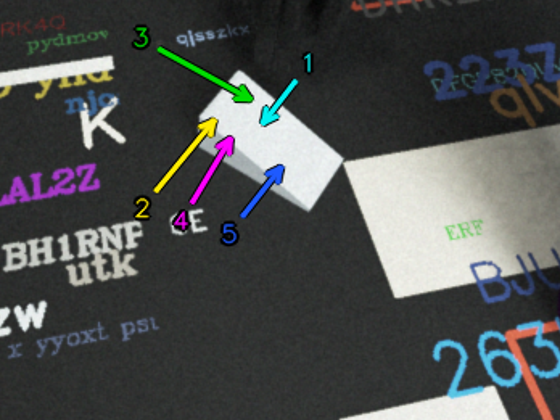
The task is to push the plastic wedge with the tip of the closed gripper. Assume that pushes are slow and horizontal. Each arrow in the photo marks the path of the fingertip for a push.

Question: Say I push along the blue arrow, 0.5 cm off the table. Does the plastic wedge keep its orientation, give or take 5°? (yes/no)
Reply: no

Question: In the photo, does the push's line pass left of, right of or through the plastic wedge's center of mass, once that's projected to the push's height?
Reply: Right of it

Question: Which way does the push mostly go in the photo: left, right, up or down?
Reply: up
